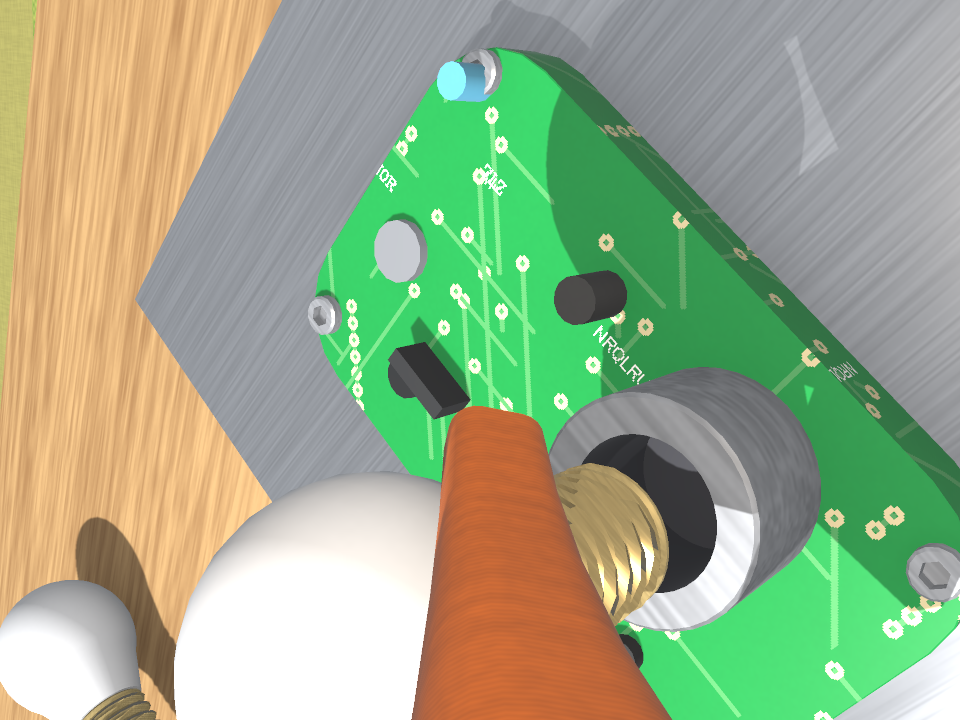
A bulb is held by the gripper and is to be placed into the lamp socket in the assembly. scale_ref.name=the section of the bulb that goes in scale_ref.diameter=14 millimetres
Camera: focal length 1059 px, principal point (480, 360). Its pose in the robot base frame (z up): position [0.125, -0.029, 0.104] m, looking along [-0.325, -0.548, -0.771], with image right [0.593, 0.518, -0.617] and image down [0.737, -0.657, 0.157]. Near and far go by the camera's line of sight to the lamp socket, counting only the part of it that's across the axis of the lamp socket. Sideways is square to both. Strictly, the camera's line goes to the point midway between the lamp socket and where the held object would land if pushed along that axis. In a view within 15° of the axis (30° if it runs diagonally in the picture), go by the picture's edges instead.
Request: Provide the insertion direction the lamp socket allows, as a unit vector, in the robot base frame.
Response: [0.00, 0.00, -1.00]

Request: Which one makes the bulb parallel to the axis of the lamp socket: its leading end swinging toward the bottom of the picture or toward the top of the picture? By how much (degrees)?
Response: 0°

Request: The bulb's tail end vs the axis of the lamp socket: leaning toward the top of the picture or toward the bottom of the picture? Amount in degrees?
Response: 0°

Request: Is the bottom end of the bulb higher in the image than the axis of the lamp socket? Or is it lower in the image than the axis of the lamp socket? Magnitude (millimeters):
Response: Lower, 0.2 mm

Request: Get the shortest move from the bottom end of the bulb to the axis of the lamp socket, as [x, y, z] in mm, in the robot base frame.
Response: [-0.1, 0.2, 0.0]

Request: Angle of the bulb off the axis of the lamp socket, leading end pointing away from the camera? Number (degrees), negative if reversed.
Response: 0

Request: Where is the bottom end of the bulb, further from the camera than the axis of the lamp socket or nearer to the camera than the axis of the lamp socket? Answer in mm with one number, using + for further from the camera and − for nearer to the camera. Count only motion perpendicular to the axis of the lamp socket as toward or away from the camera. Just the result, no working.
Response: +0.2

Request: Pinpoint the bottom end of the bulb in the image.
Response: (603, 536)

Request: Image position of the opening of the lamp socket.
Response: (641, 513)

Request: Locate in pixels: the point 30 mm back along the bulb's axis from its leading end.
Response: (375, 664)

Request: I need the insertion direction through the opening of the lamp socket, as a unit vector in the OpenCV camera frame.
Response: [0.62, -0.16, 0.77]

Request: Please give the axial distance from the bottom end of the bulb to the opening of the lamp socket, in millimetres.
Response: 6.7 mm

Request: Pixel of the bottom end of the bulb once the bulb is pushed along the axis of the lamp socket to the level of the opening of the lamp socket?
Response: (640, 516)

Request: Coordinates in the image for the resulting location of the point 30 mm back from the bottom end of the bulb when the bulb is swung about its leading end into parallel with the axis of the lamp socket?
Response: (372, 661)
